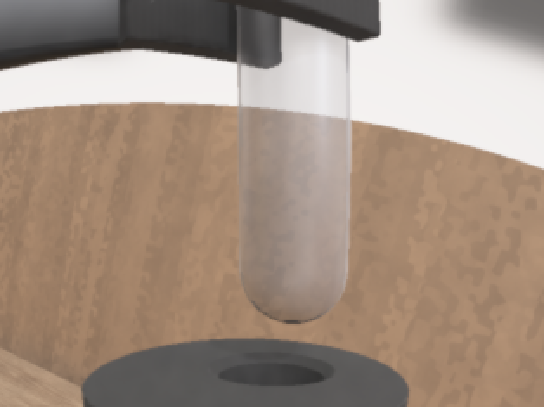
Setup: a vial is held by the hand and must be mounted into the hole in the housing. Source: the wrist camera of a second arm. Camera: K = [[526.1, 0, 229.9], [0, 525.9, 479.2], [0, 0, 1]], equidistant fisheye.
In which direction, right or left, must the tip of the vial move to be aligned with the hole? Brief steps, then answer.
Leading end at (292, 322), hole at (271, 367)
Gap along the axis ≈ 9.4 mm
Pushed straight in, it lands at (291, 366)
Its miss has a component of 19.7 px right
Scale that way ≈ 4.84 px/mm
Offset = 19.7 / 4.84 = 4.1 mm
Answer: Left
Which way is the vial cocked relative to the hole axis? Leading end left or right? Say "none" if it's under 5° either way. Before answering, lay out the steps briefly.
Leading end at (292, 322)
50 mm back along its center line: (293, 79)
If it were straight, that would be at (293, 79)
The difference has a component of 0.0 px right
At about 5.24 px/mm, that's 0.0 / 5.24 = 0.0 mm
Its tail end leans asin(0.0 / 50) = 0° that way
Answer: none
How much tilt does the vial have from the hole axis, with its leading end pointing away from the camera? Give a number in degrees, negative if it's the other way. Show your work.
Leading end at (292, 322)
50 mm back along its center line: (293, 79)
If it were straight, that would be at (293, 79)
The difference has a component of 0.0 px away from the camera
At about 1.31 px/mm, that's 0.0 / 1.31 = 0.0 mm
Its tail end leans asin(0.0 / 50) = 0° that way
Answer: 0
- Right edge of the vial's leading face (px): (302, 322)
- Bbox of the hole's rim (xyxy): [217, 354, 325, 383]
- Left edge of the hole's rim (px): (217, 366)
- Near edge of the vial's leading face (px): (292, 324)
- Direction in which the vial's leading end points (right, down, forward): [0.01, 0.89, 0.46]
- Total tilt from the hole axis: 0°
